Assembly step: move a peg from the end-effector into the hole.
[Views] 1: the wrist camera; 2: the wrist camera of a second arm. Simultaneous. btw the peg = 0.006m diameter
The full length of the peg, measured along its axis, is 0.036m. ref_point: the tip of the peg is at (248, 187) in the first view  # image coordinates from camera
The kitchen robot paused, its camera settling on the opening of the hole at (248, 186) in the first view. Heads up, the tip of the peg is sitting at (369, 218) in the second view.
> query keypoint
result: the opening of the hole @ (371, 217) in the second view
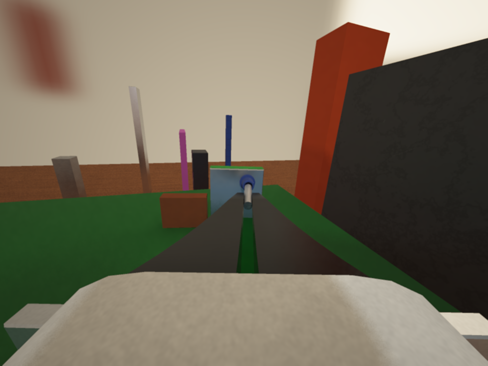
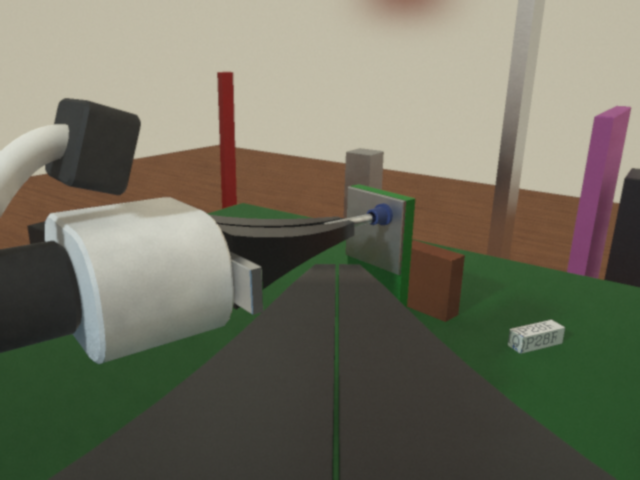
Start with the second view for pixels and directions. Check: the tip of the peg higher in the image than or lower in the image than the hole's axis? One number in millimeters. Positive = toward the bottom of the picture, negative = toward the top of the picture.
+0.3
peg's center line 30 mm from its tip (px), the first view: (247, 202)
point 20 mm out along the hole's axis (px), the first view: (250, 194)
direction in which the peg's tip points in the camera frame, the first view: [0.02, -0.32, 0.95]
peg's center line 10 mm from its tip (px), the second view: (357, 221)
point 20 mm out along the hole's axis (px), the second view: (349, 223)
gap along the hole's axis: 2.0 mm
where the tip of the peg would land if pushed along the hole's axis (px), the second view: (371, 218)
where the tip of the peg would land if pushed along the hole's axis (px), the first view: (247, 186)

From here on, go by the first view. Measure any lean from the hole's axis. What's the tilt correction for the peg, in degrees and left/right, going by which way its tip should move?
5.1° left
